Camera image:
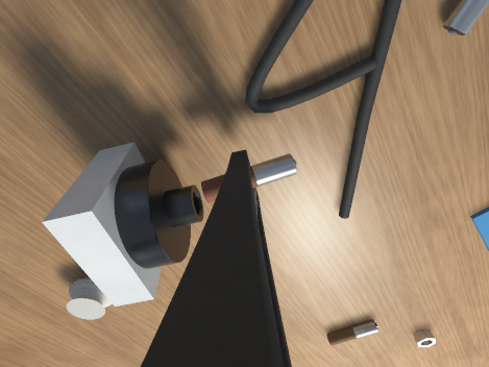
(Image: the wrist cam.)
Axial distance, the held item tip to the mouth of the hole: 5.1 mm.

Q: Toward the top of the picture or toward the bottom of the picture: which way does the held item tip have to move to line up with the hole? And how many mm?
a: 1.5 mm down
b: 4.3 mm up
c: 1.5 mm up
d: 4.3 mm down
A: d

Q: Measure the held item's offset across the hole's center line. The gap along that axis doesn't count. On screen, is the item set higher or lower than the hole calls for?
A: higher

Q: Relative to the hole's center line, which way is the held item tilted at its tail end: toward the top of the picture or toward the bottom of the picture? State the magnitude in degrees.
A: up, 6°

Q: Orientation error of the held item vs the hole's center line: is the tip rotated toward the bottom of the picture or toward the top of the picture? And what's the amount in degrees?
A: down, 6°

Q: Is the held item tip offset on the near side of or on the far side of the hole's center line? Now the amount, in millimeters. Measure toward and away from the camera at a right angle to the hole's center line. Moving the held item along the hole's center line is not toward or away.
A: near side, 3.4 mm

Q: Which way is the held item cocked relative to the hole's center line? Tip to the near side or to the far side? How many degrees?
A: near side, 7°

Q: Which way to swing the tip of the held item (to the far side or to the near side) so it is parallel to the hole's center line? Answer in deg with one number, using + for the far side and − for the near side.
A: 7
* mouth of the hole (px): (197, 203)
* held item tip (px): (204, 192)
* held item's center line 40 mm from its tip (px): (285, 166)
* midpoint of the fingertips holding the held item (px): (245, 174)
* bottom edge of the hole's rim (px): (200, 214)
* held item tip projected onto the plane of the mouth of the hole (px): (193, 194)
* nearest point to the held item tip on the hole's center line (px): (207, 200)
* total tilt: 9°
